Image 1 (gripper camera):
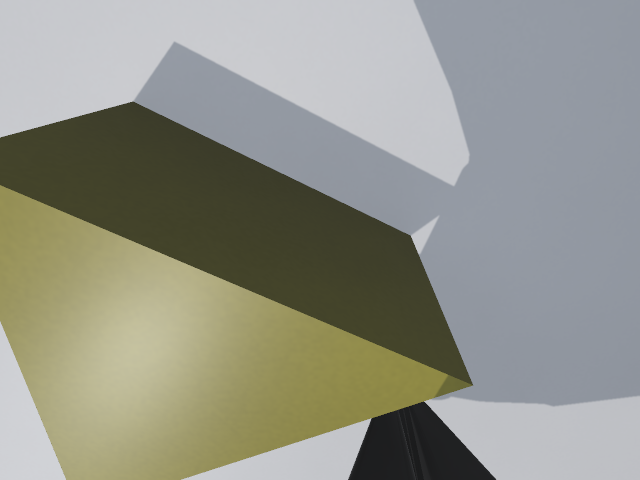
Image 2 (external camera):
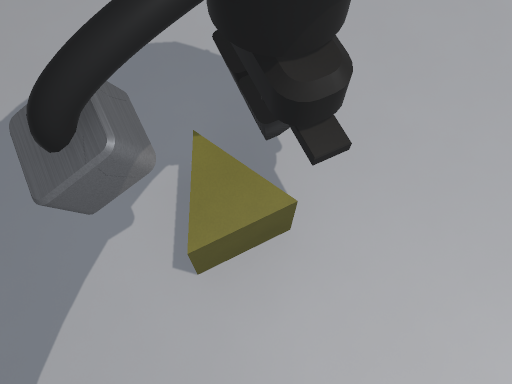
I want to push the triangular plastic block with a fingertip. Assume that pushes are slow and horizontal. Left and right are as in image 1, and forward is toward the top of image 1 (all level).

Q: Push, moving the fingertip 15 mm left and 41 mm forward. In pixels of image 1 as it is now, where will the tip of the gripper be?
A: [336, 241]

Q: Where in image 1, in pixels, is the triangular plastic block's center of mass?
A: [215, 286]

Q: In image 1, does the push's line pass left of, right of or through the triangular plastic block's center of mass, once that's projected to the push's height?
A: Right of it

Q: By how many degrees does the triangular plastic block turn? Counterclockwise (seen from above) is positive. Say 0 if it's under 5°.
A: 43
